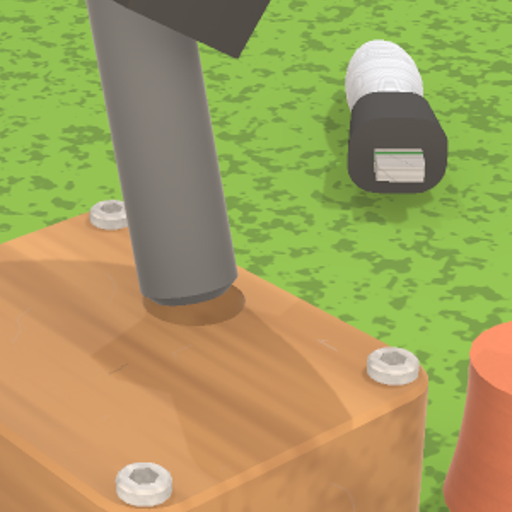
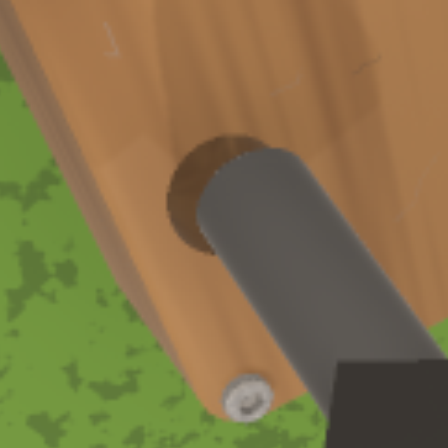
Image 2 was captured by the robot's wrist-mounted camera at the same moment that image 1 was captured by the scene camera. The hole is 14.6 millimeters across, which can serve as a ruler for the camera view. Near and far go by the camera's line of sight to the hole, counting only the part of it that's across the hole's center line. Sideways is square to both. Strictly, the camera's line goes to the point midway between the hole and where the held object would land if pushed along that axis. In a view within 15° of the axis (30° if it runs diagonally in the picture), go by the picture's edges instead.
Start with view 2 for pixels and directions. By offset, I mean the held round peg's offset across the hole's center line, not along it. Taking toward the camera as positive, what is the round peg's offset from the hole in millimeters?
0.7 mm

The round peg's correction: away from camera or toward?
Away from the camera.

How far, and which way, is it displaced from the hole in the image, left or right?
2.1 mm right

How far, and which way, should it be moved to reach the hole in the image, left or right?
2.1 mm left

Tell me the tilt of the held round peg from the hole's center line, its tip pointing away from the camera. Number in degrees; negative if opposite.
-15.3

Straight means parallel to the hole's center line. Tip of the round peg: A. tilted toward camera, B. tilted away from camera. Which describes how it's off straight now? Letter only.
A
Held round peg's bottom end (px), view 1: (190, 294)
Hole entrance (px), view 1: (193, 300)
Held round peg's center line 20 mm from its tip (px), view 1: (166, 156)
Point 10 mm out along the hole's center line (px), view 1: (194, 237)
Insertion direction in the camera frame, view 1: [0.04, 0.89, 0.45]
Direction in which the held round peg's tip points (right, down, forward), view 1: [0.20, 0.96, 0.21]
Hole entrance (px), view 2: (229, 196)
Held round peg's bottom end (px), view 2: (247, 188)
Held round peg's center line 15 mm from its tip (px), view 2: (312, 282)
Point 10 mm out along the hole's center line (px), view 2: (266, 237)
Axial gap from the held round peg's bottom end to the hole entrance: 2.2 mm
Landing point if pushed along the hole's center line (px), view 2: (239, 180)
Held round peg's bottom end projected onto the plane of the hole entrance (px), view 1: (190, 307)

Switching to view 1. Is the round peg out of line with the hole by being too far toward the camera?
Yes
